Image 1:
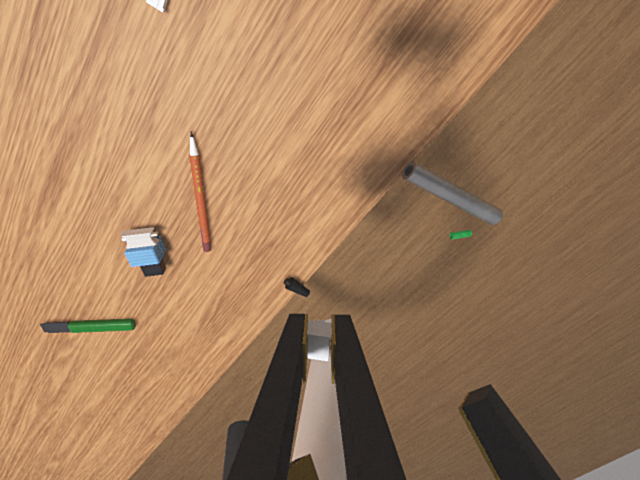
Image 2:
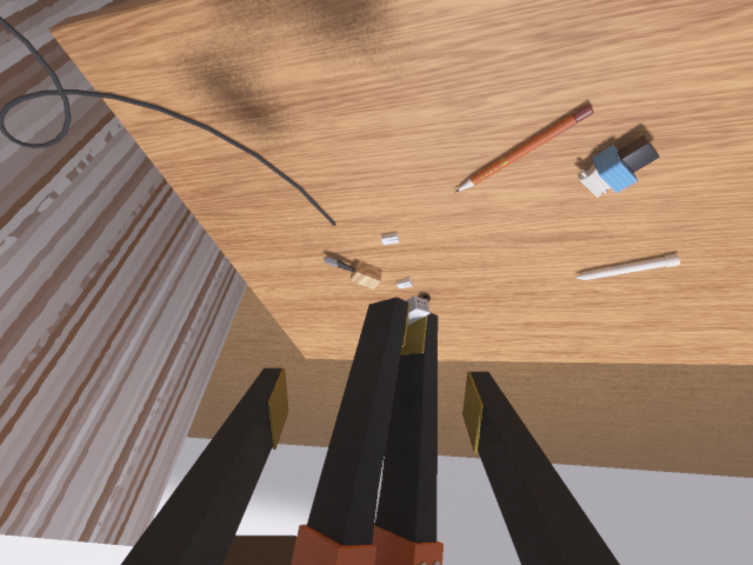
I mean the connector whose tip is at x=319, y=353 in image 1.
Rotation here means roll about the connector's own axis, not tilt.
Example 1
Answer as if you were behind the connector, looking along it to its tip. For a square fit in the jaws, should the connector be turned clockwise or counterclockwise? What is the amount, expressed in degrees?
counterclockwise, 8°

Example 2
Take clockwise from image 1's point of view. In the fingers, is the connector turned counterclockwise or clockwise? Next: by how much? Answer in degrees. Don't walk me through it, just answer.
clockwise, 8°

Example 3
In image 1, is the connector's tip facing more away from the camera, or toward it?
away
